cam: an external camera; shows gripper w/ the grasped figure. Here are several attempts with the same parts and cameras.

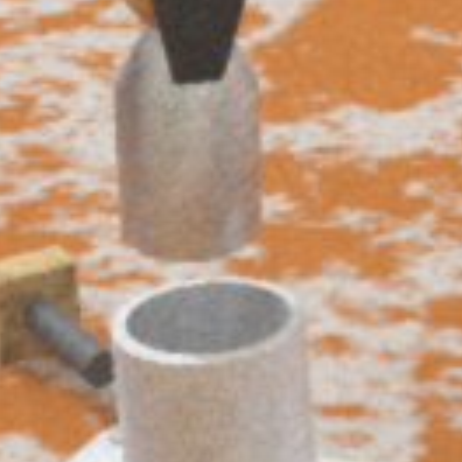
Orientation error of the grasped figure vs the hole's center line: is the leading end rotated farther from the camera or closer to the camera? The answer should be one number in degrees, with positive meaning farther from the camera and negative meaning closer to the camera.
9.5
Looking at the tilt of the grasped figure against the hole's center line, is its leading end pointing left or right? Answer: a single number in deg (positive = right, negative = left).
-2.3
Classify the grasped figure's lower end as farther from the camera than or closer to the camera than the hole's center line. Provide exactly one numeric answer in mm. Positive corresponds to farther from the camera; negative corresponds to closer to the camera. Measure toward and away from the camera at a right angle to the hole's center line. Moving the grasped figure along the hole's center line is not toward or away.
4

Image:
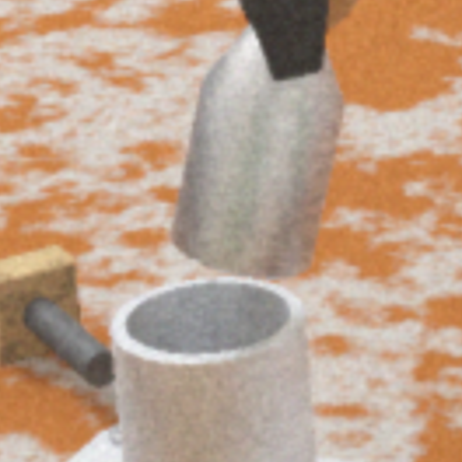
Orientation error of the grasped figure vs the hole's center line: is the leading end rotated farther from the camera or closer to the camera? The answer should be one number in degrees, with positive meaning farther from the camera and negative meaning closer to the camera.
-3.5
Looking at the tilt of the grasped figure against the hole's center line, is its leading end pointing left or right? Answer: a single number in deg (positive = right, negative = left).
-15.8
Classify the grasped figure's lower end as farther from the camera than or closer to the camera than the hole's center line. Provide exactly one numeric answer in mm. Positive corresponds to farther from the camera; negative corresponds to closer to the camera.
-5

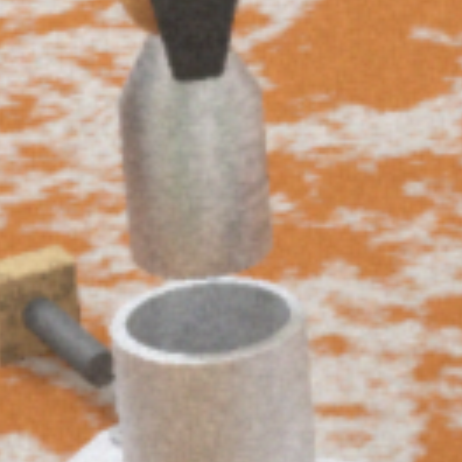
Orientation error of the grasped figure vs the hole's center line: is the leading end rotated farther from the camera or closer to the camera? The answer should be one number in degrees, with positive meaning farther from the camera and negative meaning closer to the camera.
0.0
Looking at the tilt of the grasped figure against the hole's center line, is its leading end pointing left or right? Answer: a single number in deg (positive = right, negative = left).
0.0
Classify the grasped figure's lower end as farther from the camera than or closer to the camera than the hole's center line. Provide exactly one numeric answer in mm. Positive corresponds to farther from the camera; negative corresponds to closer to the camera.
0

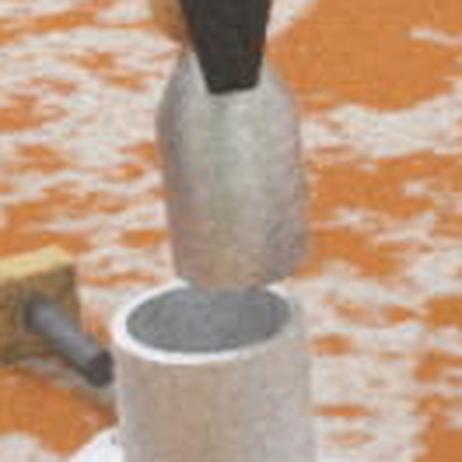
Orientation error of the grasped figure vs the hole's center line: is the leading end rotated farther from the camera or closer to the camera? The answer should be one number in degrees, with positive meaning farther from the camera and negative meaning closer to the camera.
0.1
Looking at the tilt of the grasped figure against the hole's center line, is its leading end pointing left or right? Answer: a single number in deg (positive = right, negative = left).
2.1
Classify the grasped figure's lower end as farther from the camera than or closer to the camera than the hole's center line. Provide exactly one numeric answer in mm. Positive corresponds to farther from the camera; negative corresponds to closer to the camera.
1

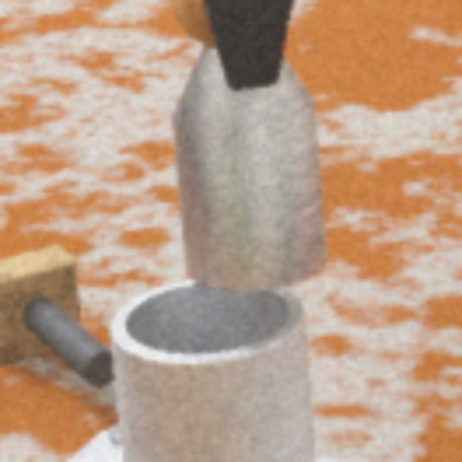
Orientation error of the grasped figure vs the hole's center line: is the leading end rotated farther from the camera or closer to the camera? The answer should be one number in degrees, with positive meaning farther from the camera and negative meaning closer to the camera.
-3.4
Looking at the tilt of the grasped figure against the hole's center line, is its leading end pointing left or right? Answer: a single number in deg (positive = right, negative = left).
0.3
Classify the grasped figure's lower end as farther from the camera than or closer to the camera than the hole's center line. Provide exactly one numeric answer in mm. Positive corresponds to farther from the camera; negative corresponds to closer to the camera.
2

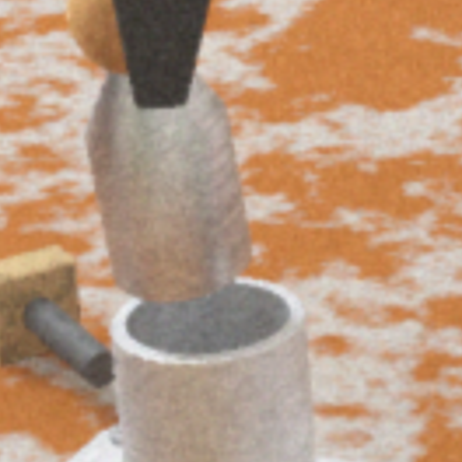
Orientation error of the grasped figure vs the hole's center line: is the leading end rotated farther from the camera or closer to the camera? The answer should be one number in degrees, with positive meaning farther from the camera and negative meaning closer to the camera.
8.3
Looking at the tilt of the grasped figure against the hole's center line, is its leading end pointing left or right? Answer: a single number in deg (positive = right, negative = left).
5.3
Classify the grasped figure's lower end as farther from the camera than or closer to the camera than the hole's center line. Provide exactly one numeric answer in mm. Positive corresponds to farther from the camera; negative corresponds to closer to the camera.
2

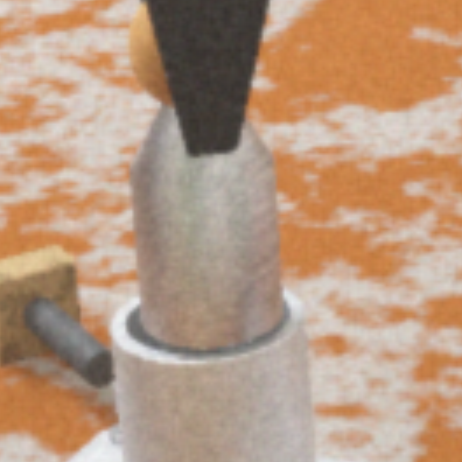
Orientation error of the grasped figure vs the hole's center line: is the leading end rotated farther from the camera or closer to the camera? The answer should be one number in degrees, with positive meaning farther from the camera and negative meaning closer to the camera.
2.0
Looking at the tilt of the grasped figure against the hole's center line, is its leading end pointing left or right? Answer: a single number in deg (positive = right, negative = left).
-0.7
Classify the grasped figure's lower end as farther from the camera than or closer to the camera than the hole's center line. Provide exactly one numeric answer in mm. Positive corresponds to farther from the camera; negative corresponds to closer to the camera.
-3

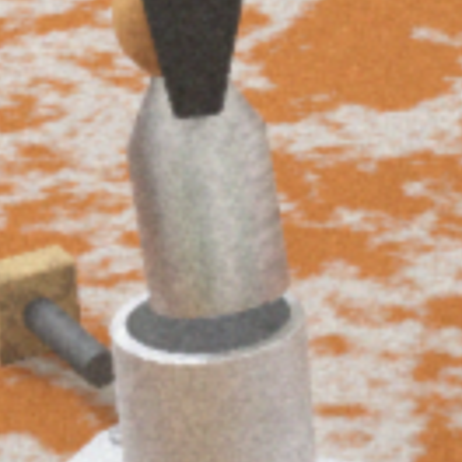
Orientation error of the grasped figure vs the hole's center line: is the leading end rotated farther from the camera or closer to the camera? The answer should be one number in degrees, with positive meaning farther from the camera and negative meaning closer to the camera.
-7.5
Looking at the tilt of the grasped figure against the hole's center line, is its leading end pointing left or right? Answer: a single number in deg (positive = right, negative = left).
4.1
